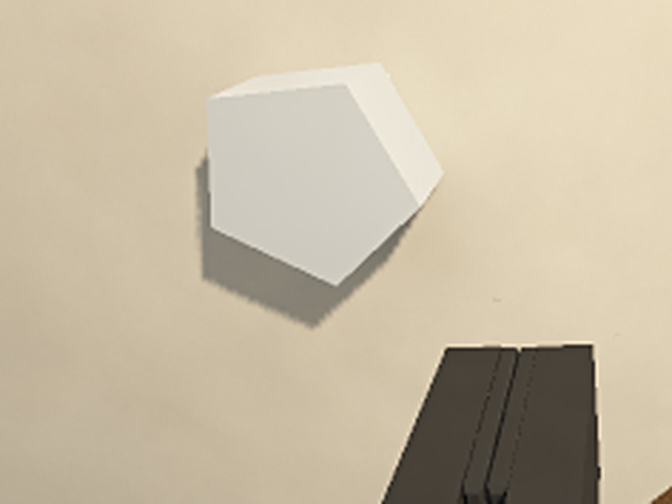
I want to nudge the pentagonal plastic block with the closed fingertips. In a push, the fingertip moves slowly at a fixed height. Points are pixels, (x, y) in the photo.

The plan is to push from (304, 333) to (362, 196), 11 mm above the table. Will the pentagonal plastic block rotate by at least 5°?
Yes
